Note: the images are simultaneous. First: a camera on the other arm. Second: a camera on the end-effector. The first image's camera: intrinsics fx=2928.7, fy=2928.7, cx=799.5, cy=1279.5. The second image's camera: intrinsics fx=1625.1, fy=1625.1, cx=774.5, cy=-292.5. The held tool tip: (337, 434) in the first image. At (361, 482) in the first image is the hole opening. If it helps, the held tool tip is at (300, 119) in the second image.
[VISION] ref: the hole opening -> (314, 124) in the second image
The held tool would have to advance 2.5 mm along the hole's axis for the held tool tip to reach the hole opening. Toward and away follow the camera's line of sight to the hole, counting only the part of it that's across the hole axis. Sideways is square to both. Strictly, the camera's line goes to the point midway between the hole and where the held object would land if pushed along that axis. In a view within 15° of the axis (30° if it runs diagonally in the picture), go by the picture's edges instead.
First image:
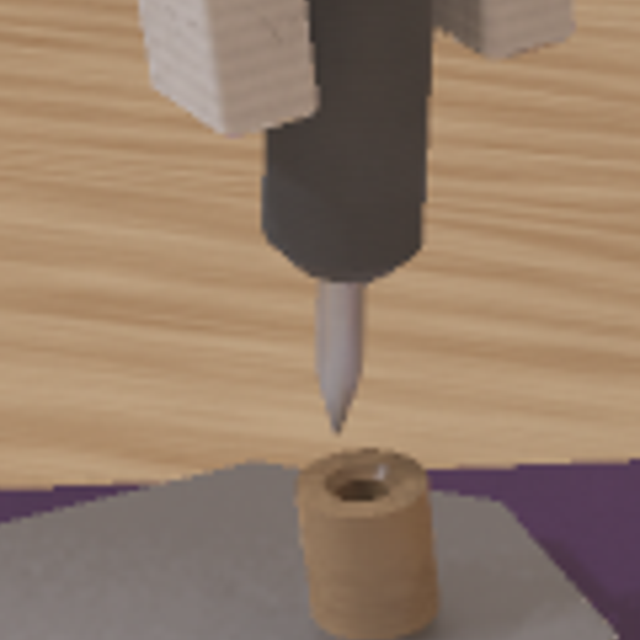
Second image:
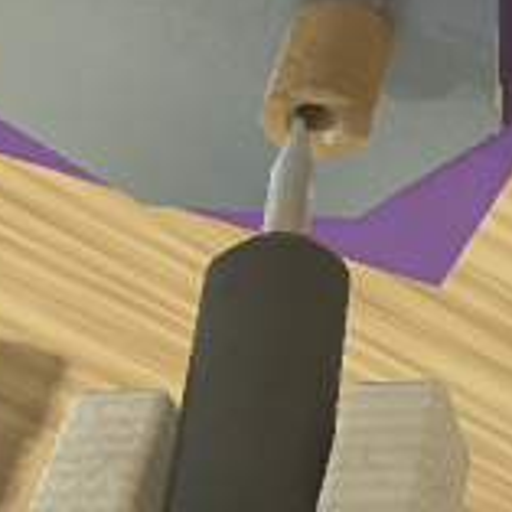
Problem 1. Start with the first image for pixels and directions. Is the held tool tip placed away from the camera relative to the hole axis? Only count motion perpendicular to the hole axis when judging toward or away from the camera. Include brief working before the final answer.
The first image: tip at (337, 434), hole at (361, 482)
The second image: tip at (300, 119), hole at (314, 124)
Let g be the gap along the axis, d the offset away from the first image's camera, and s the offset to the right in the first image
s ≈ -1.4 mm
In the first image it looks 3.7 mm out along the axis: 0.87 g + 0.49 d = 3.7
In the second image it looks -0.1 mm out along the axis: 0.79 g - 0.62 d + 0.03 s = -0.1
Solving: g = 2.4 mm, d = 3.2 mm
So: yes
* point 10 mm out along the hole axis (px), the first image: (347, 362)
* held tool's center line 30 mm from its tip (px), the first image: (348, 45)
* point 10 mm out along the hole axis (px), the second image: (286, 213)
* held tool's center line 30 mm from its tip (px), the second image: (255, 441)
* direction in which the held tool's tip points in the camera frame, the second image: [-0.11, -0.62, 0.77]
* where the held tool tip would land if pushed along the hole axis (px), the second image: (307, 98)
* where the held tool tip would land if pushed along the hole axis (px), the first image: (340, 463)
